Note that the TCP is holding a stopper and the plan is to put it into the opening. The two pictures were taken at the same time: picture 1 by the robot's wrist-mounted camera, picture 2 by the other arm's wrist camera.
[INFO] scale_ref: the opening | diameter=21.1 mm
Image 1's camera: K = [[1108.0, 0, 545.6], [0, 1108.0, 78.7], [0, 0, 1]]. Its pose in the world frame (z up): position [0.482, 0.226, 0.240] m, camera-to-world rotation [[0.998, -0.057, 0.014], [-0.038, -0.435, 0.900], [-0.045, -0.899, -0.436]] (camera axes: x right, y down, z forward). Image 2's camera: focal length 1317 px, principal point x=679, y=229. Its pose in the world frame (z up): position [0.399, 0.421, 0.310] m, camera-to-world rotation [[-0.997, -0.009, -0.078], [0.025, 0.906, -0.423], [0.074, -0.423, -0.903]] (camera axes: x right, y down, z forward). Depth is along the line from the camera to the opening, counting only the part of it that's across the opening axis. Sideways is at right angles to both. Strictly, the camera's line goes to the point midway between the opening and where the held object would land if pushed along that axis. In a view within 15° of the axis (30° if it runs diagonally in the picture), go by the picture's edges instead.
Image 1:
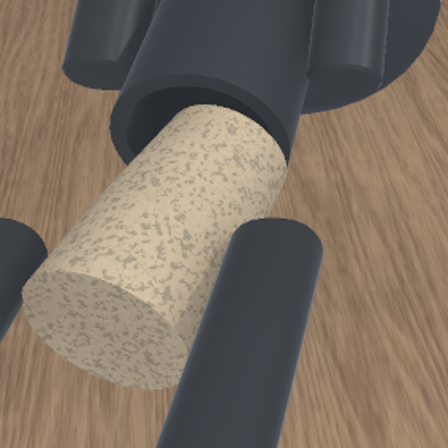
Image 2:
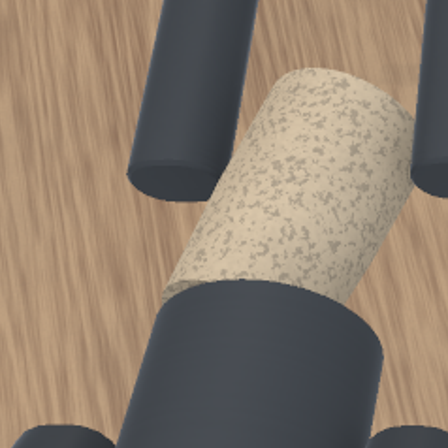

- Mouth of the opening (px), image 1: x=200, y=141
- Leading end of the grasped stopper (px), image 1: x=228, y=152
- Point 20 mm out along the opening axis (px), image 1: x=164, y=247
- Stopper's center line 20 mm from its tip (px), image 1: x=157, y=256
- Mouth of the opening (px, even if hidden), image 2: x=270, y=346
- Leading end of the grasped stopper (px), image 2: x=235, y=328
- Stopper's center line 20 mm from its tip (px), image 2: x=308, y=201
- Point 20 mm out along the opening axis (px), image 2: x=302, y=212
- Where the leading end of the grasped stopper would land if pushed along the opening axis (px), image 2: x=231, y=345
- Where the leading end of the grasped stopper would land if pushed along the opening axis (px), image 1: x=231, y=141
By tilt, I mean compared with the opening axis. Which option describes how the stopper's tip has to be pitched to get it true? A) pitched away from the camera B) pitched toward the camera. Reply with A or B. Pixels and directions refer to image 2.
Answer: B
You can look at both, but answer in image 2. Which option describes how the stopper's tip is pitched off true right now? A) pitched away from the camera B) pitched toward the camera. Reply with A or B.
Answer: A
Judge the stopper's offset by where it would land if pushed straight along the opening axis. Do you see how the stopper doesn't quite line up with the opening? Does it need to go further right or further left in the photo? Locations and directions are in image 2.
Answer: It needs to go further right.
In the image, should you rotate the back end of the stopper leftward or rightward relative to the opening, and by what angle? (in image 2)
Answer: Leftward, 13°
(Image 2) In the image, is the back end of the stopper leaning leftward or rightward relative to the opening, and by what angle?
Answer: Rightward, 13°
